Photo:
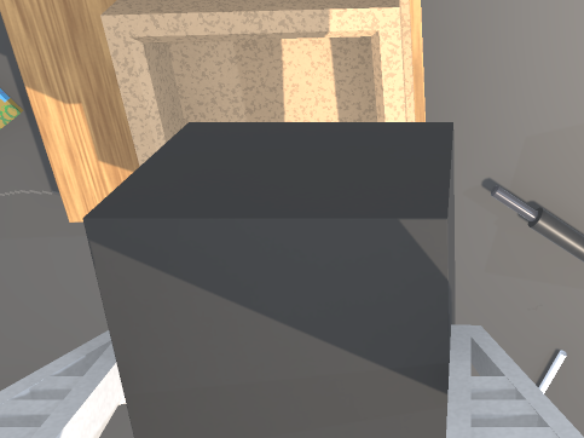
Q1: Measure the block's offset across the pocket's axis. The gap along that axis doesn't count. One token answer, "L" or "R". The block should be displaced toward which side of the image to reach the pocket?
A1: L
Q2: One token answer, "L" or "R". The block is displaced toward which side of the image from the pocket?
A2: R
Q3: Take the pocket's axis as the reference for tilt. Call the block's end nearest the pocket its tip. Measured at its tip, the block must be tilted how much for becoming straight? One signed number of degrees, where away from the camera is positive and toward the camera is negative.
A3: -5°
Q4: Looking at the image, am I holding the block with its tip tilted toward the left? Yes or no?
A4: No
